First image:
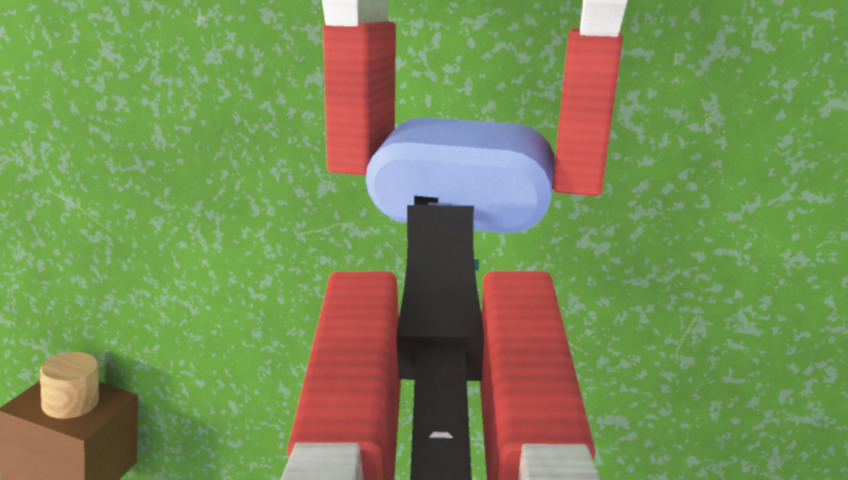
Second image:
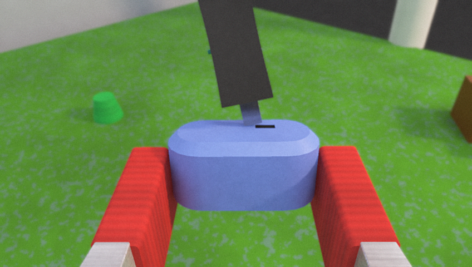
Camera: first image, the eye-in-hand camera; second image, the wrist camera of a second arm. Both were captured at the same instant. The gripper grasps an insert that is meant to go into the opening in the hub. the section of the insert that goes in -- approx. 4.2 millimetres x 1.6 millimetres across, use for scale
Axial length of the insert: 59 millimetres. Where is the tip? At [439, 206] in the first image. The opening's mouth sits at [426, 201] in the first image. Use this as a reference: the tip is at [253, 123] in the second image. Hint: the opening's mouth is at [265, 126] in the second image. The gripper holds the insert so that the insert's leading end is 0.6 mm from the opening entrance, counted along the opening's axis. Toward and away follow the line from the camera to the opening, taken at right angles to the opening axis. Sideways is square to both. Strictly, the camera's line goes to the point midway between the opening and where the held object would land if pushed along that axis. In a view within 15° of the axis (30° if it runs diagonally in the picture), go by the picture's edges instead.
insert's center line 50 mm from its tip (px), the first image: [440, 430]
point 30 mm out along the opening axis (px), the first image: [378, 294]
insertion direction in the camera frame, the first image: [0.23, -0.49, 0.84]
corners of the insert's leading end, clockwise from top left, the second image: [244, 123], [262, 120], [262, 122], [244, 126]
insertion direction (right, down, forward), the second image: [0.02, 0.91, 0.42]
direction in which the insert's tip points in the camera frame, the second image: [0.22, 0.91, 0.35]
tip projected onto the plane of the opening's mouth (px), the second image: [253, 125]
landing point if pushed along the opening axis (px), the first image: [440, 204]

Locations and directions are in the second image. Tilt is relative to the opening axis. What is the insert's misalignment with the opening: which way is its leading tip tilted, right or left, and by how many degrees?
Right, 12 degrees

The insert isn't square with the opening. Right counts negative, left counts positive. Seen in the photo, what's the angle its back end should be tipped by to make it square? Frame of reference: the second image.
-12°

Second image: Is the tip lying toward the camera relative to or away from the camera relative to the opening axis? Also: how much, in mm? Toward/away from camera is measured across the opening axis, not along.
away, 0.3 mm

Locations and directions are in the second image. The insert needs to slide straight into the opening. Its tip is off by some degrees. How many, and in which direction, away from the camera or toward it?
3 degrees, toward the camera.

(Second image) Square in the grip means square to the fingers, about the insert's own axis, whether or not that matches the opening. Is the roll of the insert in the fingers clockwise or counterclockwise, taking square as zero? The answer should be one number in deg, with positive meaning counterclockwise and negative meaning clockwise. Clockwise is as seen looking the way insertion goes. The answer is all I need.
-1

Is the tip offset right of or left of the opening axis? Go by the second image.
left

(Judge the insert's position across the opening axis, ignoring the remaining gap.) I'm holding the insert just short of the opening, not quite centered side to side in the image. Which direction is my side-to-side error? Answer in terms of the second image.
Leftward.

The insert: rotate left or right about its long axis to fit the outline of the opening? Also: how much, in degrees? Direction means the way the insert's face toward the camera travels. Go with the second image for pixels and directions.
right, 1°
